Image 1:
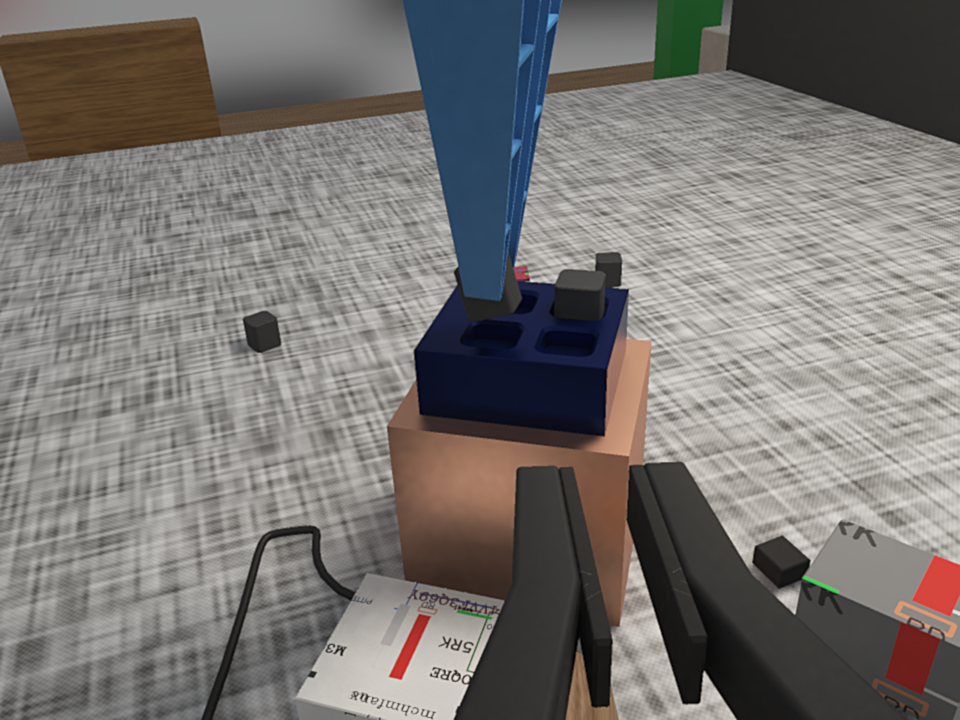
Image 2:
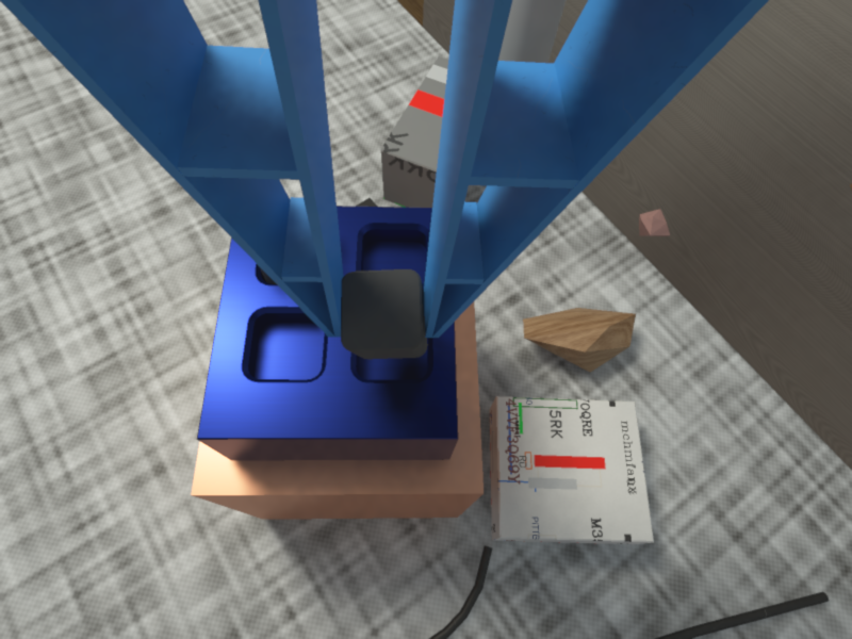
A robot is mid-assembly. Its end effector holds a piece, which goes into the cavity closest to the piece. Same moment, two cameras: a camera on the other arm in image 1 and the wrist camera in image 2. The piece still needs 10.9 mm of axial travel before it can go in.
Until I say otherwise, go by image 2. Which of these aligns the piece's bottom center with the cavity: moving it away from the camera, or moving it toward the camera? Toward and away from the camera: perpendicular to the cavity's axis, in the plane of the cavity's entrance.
Toward
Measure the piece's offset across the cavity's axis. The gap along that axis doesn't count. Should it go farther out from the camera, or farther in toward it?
Farther in toward the camera, 1.7 mm.
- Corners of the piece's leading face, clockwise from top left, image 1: (480, 306), (522, 297), (512, 314), (468, 322)
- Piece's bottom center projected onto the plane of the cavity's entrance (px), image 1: (496, 334)
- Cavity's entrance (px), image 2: (392, 344)
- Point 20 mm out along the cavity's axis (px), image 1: (490, 289)
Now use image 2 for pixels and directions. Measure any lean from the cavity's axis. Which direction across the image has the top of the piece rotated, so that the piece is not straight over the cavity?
Left
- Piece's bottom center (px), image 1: (495, 310)
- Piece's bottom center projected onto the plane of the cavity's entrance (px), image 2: (392, 338)
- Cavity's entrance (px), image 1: (492, 333)
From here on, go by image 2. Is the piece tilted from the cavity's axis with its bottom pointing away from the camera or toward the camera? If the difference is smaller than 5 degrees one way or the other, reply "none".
Away
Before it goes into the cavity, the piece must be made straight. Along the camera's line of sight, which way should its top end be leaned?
Away from the camera
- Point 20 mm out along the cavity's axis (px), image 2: (390, 314)
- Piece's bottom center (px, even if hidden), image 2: (391, 323)
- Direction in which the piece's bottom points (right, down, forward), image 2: [0.04, 0.15, 0.99]
